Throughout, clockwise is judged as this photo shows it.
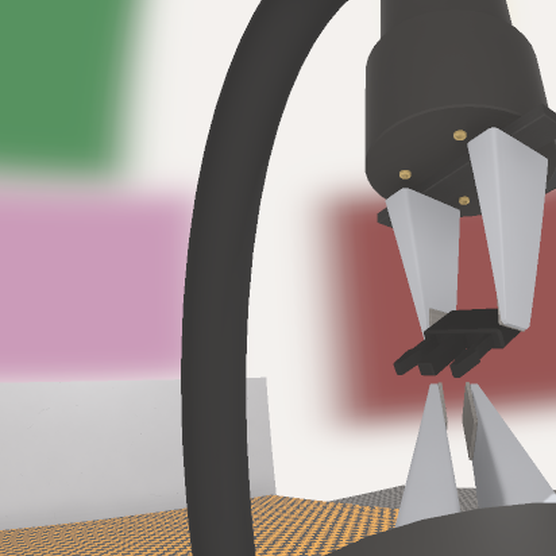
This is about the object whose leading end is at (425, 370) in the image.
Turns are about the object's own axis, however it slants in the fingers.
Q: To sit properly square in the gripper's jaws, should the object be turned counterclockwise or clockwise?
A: counterclockwise
